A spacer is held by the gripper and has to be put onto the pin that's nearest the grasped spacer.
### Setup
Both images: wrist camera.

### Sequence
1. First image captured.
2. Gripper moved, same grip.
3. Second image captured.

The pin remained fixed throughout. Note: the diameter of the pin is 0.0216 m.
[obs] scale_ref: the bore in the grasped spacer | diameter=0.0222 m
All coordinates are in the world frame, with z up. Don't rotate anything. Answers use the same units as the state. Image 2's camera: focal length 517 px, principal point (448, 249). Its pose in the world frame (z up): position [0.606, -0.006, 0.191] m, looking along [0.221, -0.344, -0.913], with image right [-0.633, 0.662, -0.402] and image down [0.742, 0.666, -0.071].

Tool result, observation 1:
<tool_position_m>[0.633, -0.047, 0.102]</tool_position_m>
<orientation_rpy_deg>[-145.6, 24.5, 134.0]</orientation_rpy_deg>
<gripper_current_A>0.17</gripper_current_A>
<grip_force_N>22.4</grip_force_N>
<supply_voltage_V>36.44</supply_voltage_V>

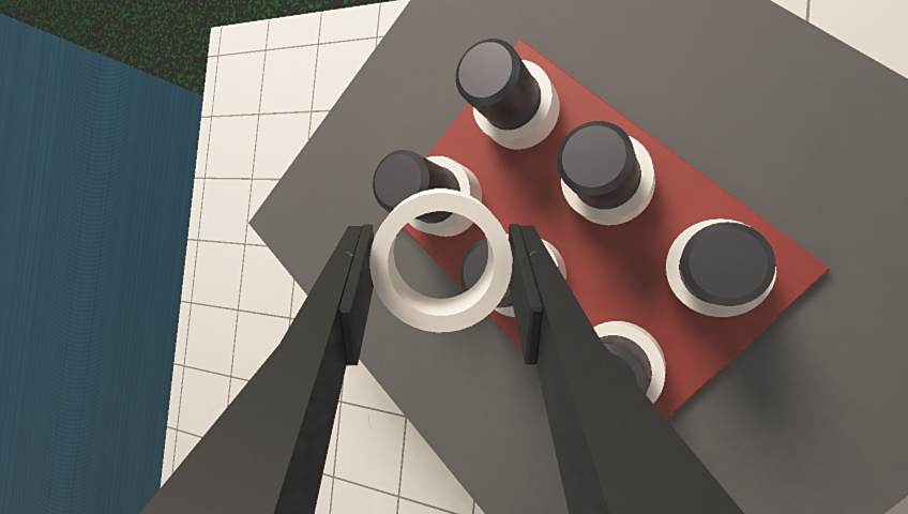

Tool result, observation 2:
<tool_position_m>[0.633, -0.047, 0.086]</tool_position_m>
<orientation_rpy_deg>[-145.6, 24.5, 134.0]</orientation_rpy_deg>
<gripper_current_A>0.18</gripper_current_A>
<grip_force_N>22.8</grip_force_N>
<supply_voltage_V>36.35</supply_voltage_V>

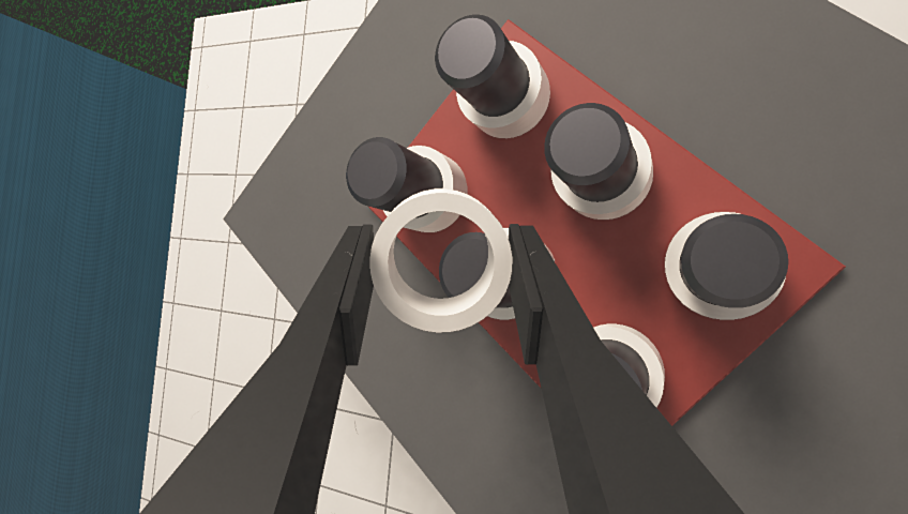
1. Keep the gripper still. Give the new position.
[0.633, -0.047, 0.086]
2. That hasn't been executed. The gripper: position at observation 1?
[0.633, -0.047, 0.102]
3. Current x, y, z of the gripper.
[0.633, -0.047, 0.086]
